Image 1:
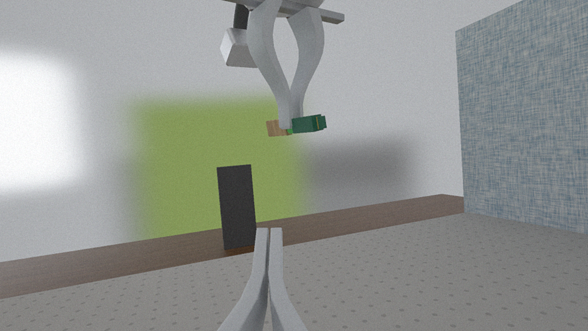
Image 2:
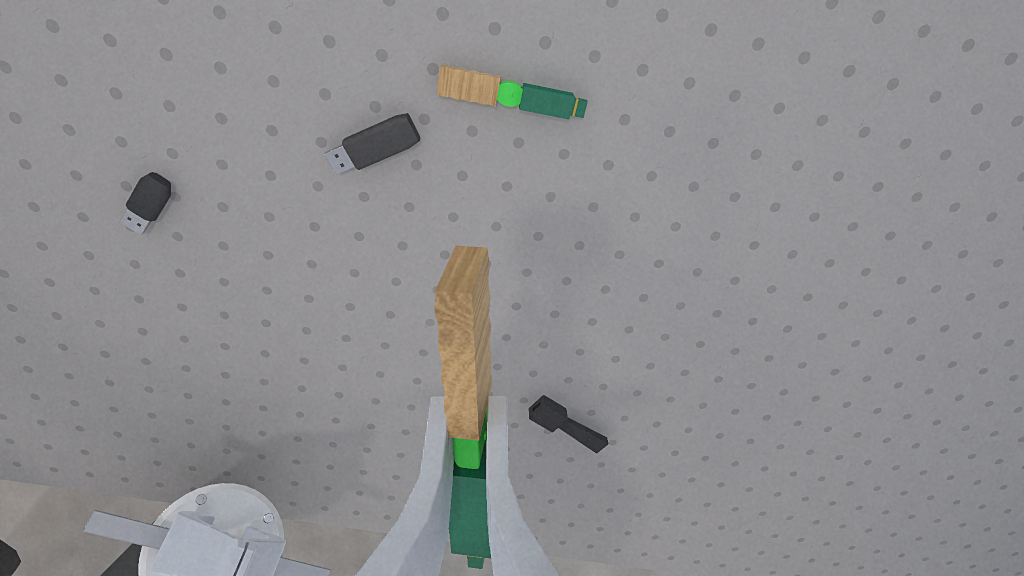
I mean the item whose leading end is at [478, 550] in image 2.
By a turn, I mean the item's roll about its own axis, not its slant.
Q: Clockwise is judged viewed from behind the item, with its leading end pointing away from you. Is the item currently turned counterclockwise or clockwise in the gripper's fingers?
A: clockwise
